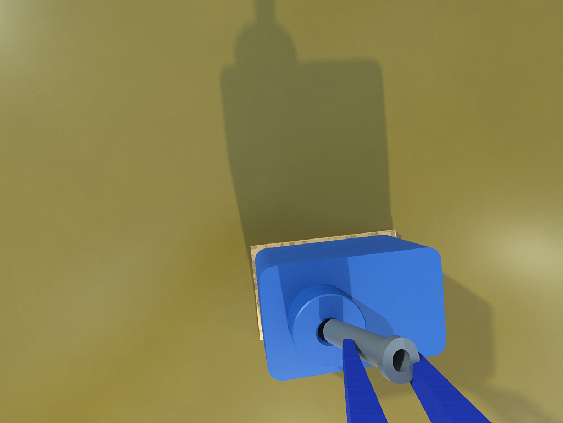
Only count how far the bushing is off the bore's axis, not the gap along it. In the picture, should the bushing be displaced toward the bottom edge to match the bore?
Yes
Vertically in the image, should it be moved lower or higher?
Lower
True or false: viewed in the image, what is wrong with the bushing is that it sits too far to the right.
True
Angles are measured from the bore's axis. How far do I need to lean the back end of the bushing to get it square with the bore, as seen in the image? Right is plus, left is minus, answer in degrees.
-13°
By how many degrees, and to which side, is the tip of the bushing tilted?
13° to the left
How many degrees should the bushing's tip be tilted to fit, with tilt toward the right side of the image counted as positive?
13°
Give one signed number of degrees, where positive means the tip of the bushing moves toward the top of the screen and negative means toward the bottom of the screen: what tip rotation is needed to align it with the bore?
11
